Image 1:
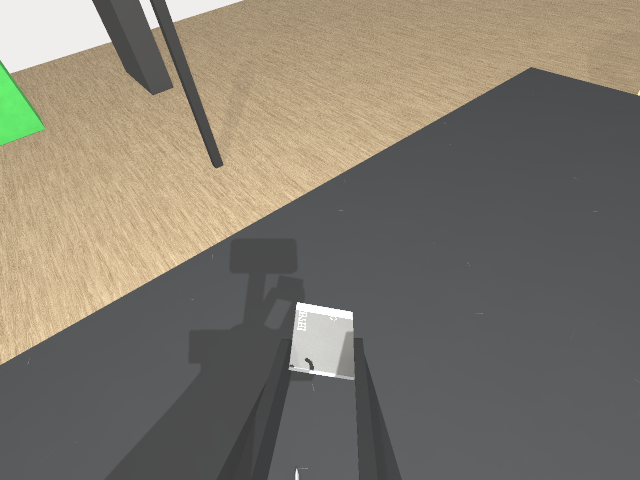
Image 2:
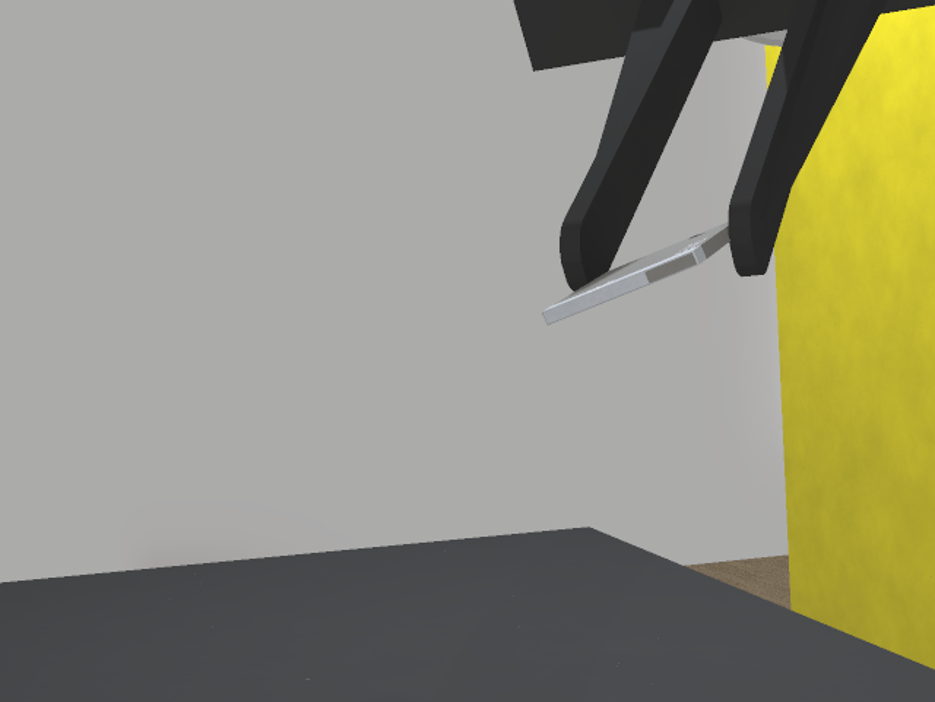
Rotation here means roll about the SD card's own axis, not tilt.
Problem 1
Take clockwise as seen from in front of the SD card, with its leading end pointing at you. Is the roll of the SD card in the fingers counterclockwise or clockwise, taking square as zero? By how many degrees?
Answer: 15.9 degrees counterclockwise
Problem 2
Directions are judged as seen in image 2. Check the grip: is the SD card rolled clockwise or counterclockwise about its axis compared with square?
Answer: counterclockwise
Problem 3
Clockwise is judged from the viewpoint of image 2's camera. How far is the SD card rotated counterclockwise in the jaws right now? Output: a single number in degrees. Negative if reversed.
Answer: 15.9
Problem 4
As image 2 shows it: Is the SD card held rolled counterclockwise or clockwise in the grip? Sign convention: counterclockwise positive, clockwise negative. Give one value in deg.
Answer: 15.9
